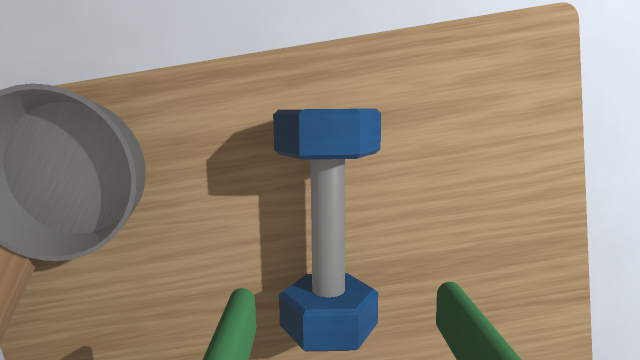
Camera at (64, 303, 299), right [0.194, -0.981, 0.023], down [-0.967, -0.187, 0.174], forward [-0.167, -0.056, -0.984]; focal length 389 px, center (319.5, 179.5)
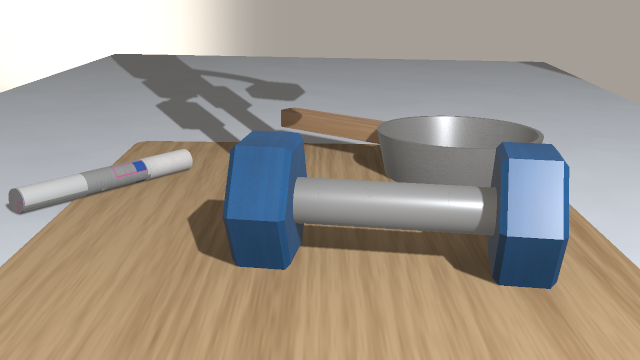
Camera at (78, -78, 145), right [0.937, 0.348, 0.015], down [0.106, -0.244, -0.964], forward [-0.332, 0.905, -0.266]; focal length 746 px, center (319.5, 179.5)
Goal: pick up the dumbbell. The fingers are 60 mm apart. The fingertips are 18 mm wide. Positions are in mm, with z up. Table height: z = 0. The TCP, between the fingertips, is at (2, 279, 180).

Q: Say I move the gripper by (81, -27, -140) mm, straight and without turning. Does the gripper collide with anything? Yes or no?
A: Yes

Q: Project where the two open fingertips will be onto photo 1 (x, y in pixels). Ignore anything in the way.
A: (347, 97) and (438, 95)

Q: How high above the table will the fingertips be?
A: 40 mm

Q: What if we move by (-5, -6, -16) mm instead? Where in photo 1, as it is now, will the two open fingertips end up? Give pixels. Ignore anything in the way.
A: (276, 307) and (435, 302)

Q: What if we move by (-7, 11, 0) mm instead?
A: (220, 326) and (399, 320)
